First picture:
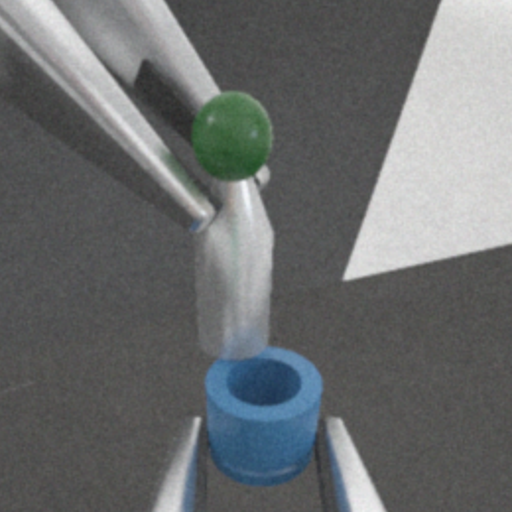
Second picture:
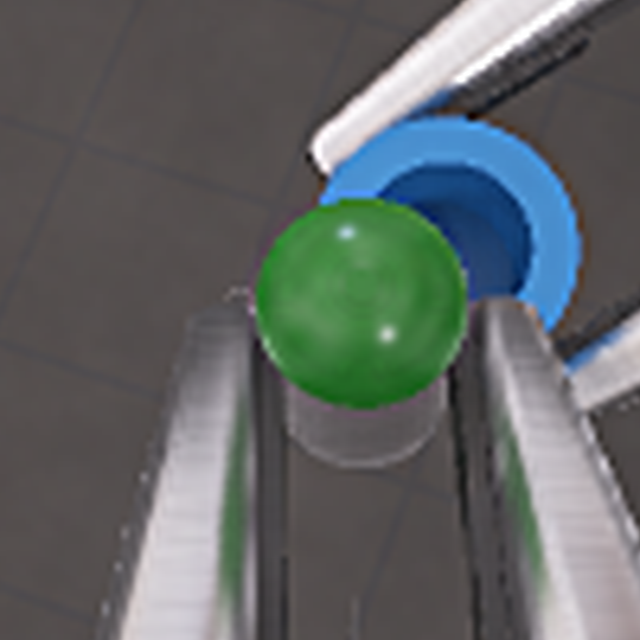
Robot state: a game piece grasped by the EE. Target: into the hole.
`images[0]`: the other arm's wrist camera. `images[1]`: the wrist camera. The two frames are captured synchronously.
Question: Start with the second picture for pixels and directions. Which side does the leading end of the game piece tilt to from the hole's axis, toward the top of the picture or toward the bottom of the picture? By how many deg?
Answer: 1 degree up
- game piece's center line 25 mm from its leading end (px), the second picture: (361, 346)
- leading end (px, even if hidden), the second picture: (361, 382)
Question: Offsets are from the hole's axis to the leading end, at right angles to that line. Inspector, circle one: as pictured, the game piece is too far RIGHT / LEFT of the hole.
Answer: Left
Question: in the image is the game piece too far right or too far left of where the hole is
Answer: too far left
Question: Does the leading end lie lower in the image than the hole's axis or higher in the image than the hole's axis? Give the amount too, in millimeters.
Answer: 14.2 mm lower
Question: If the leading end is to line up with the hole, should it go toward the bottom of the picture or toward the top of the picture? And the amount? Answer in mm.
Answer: 14.2 mm up
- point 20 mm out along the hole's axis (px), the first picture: (266, 306)
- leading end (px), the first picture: (233, 341)
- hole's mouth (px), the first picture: (263, 380)
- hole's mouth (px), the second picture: (445, 246)
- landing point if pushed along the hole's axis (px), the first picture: (233, 343)
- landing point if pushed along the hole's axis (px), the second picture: (361, 383)
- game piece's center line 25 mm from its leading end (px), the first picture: (233, 245)
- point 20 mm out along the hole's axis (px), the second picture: (464, 196)
